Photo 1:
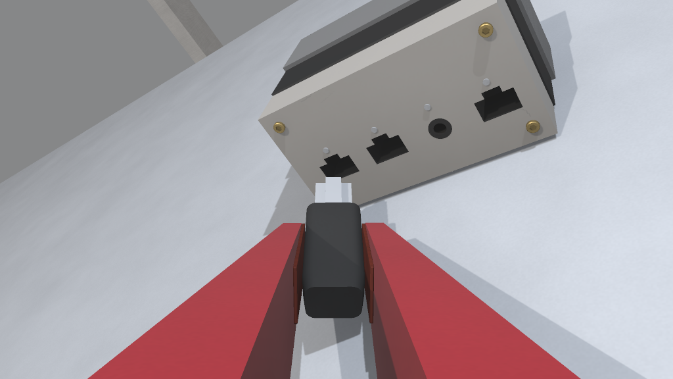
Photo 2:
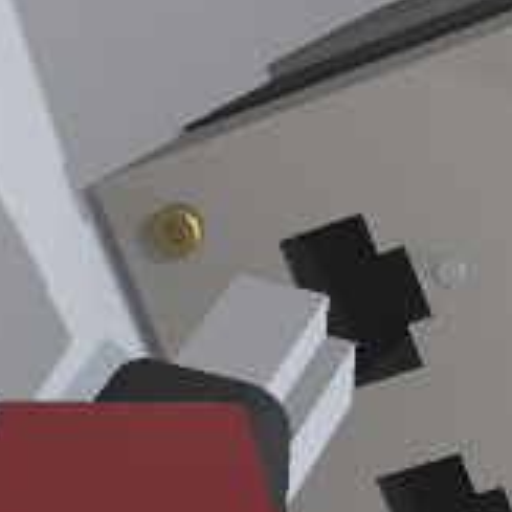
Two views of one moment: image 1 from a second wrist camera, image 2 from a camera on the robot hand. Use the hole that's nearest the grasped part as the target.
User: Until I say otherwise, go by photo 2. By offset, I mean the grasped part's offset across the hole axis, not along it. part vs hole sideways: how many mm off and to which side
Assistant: 0.7 mm, left
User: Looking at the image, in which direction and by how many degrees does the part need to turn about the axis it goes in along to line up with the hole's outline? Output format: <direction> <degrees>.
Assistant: counterclockwise 32.4
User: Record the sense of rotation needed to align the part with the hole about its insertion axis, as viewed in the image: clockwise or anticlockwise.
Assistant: anticlockwise
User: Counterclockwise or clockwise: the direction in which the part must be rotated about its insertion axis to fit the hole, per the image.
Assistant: counterclockwise
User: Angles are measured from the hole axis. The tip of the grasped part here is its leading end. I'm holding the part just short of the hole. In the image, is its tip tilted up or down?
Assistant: Up
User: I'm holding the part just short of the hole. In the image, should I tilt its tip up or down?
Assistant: Down
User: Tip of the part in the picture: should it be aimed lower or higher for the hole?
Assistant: lower
